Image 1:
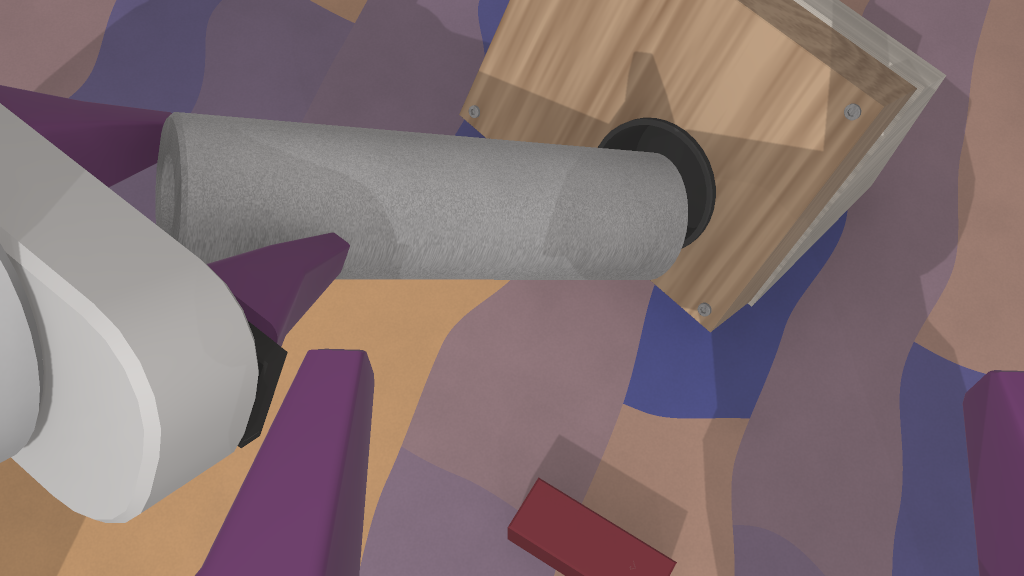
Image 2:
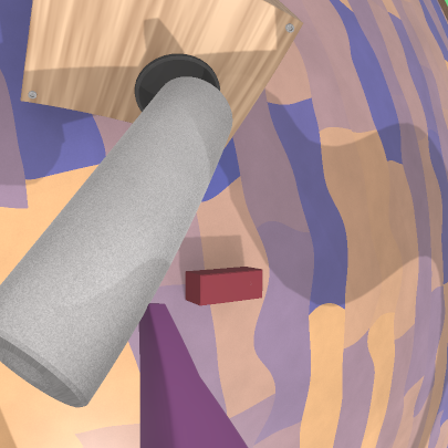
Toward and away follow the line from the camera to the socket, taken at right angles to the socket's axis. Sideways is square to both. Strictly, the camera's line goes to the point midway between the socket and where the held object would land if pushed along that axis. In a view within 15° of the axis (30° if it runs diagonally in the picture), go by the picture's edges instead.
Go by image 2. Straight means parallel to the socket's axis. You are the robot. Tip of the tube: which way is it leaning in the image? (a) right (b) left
a
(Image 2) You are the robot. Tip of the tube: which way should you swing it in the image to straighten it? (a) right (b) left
b
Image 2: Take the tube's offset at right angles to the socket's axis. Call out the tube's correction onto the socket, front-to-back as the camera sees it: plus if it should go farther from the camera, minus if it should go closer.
-6.3 mm
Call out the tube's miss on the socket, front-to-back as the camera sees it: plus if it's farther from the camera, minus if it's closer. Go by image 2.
+6.3 mm
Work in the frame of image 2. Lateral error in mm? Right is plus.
4.0 mm
